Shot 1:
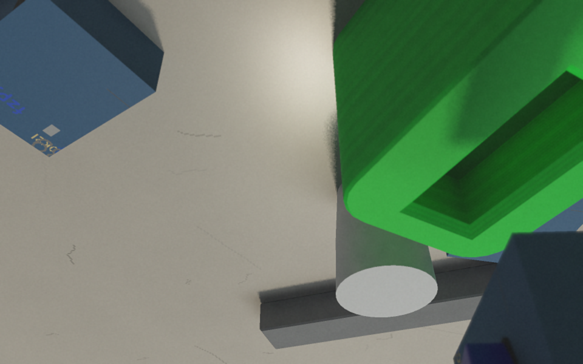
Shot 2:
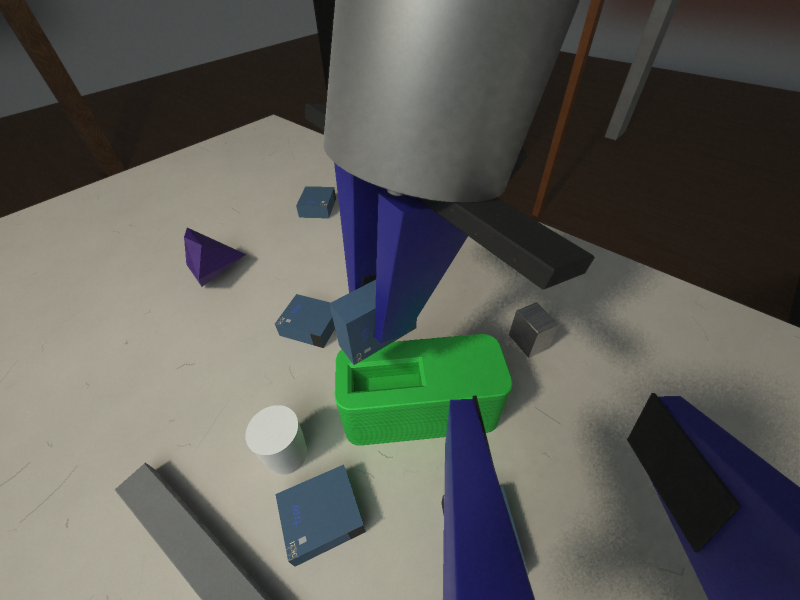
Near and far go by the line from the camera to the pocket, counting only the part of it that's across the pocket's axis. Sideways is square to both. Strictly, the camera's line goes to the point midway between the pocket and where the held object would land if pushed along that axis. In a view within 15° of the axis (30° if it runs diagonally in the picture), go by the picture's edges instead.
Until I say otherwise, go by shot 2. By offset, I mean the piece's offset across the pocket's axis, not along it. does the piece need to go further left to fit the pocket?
no

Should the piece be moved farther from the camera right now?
No

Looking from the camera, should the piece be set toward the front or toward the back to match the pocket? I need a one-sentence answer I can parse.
It should be set toward the front.

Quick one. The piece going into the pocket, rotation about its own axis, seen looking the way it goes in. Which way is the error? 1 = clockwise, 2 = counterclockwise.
2

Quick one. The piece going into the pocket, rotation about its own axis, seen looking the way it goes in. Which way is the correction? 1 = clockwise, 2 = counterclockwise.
1

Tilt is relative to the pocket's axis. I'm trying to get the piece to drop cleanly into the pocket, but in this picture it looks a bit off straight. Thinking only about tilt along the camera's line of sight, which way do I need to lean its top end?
Away from the camera

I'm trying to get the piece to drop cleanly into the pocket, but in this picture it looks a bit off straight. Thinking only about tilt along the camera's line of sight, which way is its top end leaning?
Toward the camera
